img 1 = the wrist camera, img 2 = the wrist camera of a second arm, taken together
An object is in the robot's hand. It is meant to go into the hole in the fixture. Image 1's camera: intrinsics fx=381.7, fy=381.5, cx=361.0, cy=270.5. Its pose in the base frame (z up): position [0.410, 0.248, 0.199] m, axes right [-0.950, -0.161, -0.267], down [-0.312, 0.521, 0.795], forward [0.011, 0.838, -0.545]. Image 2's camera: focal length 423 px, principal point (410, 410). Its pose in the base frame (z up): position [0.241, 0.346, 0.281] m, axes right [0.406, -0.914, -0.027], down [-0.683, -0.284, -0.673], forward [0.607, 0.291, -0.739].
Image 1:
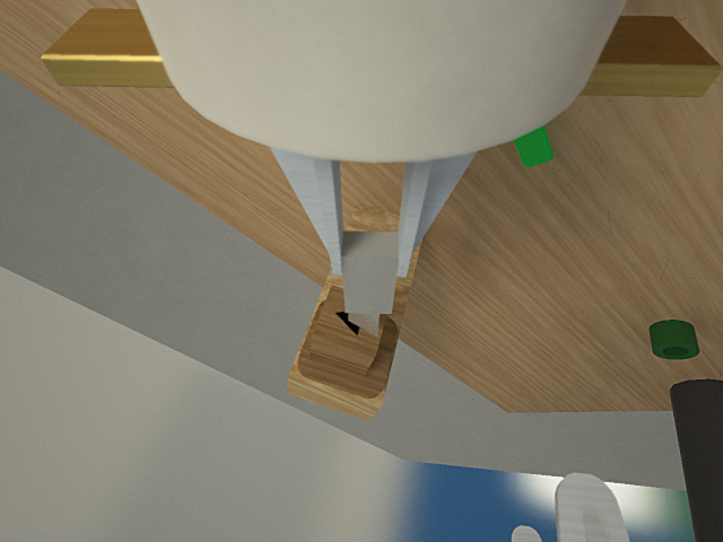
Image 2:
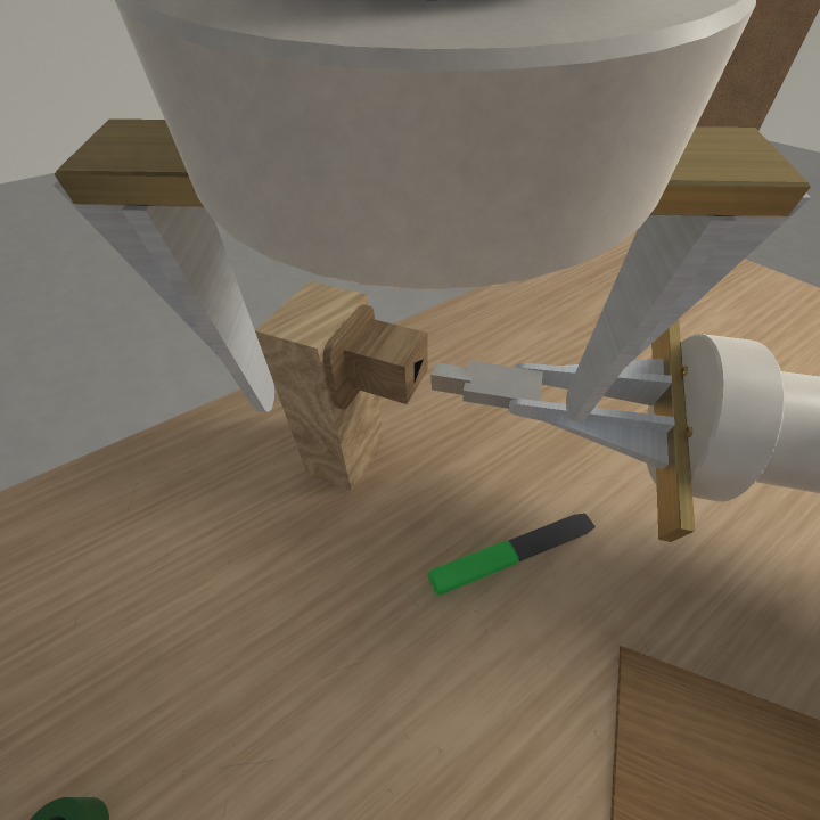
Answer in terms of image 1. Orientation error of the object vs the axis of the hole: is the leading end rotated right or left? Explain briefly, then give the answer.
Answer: Leading end at (368, 321)
50 mm back along its center line: (369, 257)
If it were straight, that would be at (392, 264)
The difference has a component of 23.8 px left
At about 2.81 px/mm, that's 23.8 / 2.81 = 8.5 mm
Its rear end leans asin(8.5 / 50) = 10° that way, so its leading end points right
Answer: Right
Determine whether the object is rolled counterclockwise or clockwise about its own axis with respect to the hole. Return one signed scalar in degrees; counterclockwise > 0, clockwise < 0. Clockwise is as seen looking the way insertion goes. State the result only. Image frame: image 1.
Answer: +13
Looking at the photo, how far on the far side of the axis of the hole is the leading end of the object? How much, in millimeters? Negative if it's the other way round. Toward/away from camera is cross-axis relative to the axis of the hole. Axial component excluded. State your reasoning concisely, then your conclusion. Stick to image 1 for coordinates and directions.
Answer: Image 1: leading end at (368, 321), hole at (352, 318)
Image 2: leading end at (432, 375), hole at (417, 368)
Let g be the gap along the axis, d the offset away from image 1's camera, and s the offset to the right in image 1
s ≈ 7.5 mm
In image 1 it looks 0.9 mm out along the axis: 0.44 g + 0.9 d - 0.04 s = 0.9
In image 2 it looks 9.3 mm out along the axis: 0.95 g + 0.2 d - 0.23 s = 9.3
Solving: g = 12.6 mm, d = -4.8 mm
Answer: -4.8
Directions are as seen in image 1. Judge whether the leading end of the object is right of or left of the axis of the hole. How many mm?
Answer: 7.5 mm right
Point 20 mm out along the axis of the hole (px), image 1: (359, 300)
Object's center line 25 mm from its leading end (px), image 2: (477, 382)
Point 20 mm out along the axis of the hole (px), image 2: (449, 377)
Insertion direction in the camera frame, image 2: [-0.91, -0.28, 0.29]
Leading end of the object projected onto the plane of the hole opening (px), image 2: (412, 369)
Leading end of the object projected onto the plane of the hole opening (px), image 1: (363, 332)
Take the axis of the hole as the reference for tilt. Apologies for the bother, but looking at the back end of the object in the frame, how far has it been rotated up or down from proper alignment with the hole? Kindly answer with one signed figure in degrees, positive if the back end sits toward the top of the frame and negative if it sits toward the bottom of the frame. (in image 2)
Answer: +7°
